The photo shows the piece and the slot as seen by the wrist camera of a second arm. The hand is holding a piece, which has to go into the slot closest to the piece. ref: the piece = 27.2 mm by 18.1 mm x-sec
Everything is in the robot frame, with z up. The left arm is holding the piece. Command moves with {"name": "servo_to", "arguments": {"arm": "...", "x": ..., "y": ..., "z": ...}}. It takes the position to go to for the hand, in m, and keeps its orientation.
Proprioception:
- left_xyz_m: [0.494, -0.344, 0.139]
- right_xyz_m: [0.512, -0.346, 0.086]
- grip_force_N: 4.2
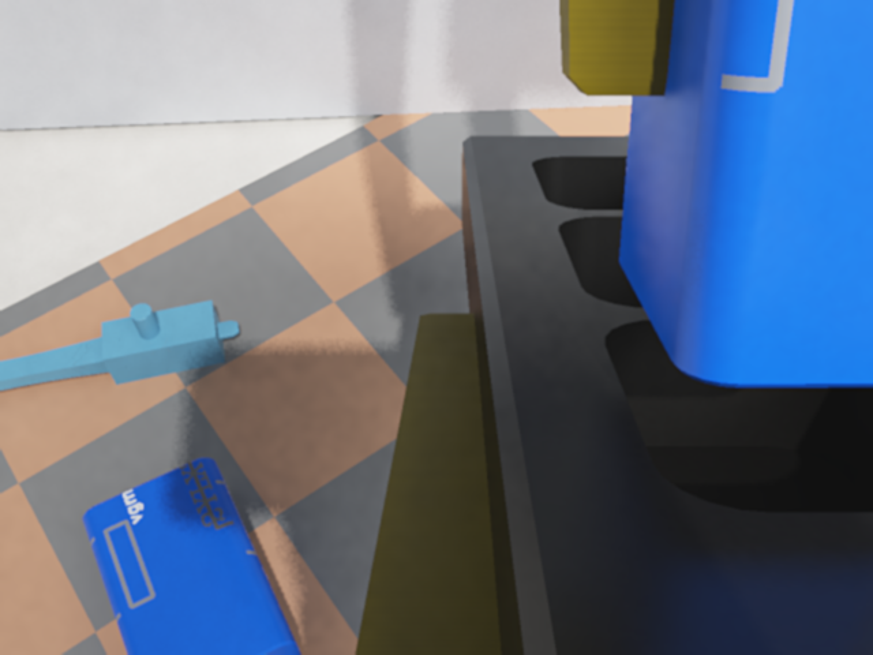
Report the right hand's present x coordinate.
0.512
